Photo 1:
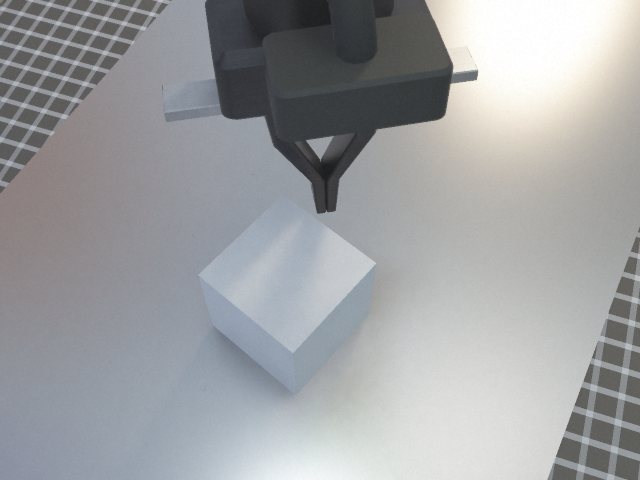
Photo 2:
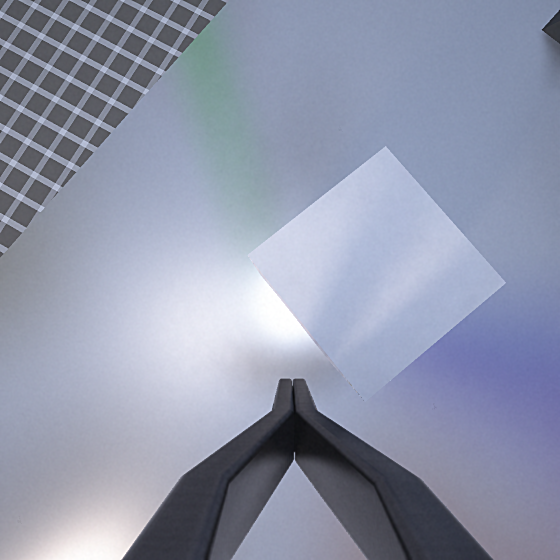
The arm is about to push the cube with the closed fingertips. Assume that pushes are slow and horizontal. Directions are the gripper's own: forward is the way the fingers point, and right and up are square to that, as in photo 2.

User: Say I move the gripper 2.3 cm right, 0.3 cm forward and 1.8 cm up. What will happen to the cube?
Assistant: It slides, and turns counterclockwise by about 15° (seen from above).

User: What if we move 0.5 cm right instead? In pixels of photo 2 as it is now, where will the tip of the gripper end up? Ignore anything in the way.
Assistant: (305, 400)
